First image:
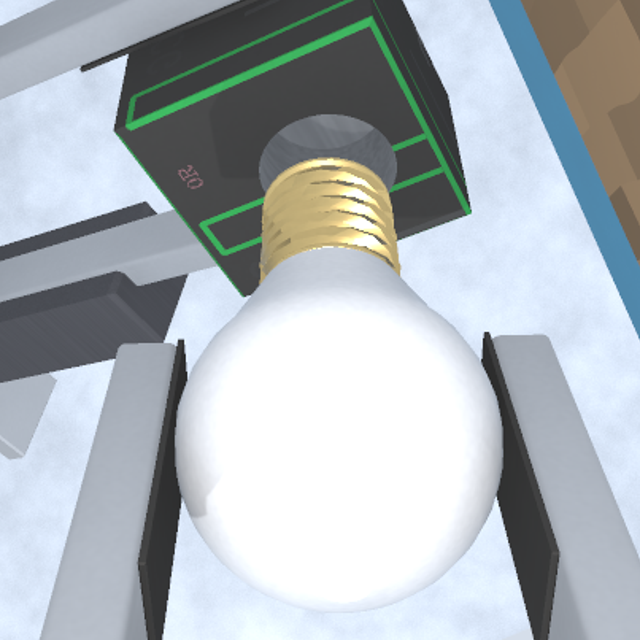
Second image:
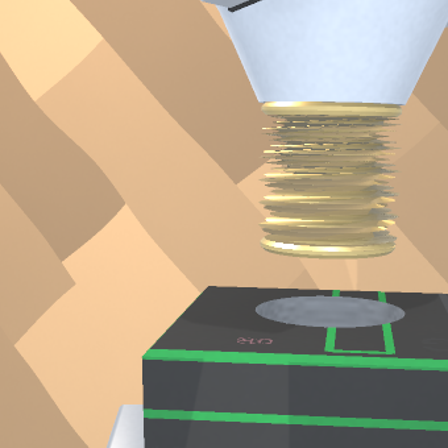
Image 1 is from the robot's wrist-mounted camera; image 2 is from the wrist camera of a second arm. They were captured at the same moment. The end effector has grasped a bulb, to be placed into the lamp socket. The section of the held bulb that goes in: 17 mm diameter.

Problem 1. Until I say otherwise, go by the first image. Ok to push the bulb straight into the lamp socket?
Yes. It's lined up and straight, so push it straight in.
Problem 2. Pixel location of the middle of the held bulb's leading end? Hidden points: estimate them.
x=326, y=206
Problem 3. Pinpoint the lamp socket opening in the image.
x=328, y=171
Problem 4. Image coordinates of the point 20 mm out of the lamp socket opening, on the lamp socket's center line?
x=333, y=275
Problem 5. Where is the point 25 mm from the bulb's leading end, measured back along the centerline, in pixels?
x=333, y=352
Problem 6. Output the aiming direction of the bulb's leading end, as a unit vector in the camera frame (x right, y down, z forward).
[-0.02, -0.70, 0.71]
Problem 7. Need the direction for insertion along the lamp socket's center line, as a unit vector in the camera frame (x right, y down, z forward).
[-0.02, -0.70, 0.71]
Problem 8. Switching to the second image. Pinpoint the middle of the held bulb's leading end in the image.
x=327, y=249
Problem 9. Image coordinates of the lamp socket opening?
x=329, y=310
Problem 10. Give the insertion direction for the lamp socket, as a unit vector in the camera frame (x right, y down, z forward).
[-0.02, 0.97, 0.24]
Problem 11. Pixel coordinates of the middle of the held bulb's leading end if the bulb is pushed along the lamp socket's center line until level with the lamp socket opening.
x=325, y=310
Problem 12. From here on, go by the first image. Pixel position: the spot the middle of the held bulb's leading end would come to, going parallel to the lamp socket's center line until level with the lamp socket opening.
x=325, y=169
